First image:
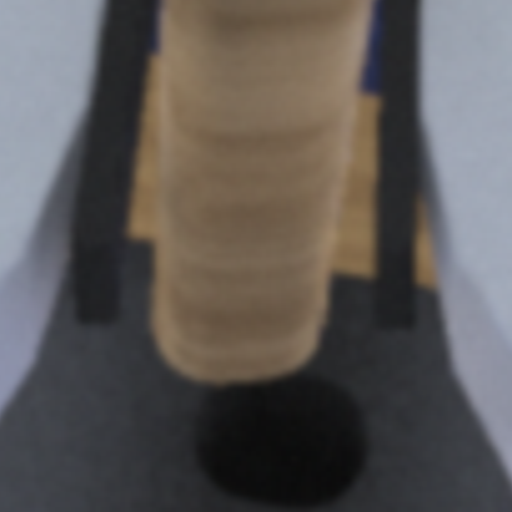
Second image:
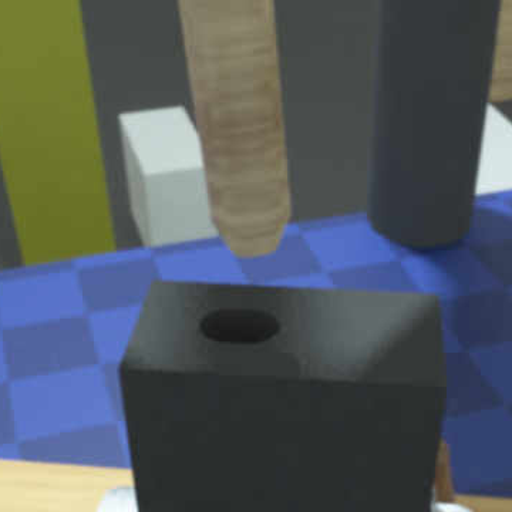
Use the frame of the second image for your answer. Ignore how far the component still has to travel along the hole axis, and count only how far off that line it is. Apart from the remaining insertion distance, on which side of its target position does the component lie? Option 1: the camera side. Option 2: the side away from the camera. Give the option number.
1

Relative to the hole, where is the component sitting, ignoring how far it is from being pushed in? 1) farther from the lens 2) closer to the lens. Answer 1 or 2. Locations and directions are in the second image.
2

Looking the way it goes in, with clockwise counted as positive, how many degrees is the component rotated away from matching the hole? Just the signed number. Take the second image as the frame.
-17

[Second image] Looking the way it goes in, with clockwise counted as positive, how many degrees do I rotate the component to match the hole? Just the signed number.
+17

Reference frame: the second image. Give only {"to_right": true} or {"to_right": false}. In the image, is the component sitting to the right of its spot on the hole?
{"to_right": true}

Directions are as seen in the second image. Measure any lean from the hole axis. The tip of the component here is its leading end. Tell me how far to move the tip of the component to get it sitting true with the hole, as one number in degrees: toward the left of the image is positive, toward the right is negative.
5°

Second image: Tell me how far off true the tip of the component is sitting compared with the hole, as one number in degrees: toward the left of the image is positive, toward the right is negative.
-5°
